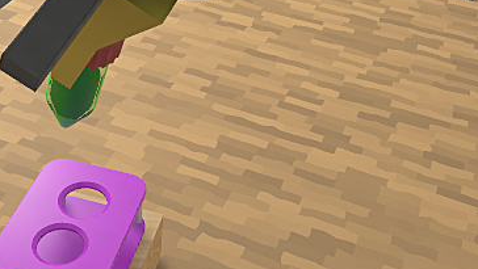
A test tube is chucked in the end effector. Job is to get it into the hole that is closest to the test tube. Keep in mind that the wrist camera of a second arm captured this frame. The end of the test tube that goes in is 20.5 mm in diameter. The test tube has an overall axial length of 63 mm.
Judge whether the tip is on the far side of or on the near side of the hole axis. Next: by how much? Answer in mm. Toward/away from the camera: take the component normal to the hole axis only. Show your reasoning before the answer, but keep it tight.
Tip at [65, 122], hole at [84, 200]
Gap along the axis ≈ 45.9 mm
Pushed straight in, it lands at [72, 197]
Its miss has a component of 3.4 px to the far side
Scale that way ≈ 1.47 px/mm
Offset = 3.4 / 1.47 = 2.3 mm
=> far side, 2.3 mm

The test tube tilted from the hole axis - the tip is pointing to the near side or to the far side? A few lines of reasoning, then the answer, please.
If it were straight, the test tube would be seen about 52° from end-on
It's seen about 34° from end-on
Its top leans 52 - 34 = 18° to the near side, so its tip points to the far side
=> far side

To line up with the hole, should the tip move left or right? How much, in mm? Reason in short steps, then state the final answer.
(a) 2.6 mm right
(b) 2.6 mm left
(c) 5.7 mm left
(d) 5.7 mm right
Tip at [65, 122], hole at [84, 200]
Gap along the axis ≈ 45.9 mm
Pushed straight in, it lands at [72, 197]
Its miss has a component of 11.9 px left
Scale that way ≈ 2.07 px/mm
Offset = 11.9 / 2.07 = 5.7 mm
=> d
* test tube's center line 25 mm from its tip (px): [74, 87]
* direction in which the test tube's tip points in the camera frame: [-0.26, 0.41, 0.87]
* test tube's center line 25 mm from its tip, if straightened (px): [60, 73]
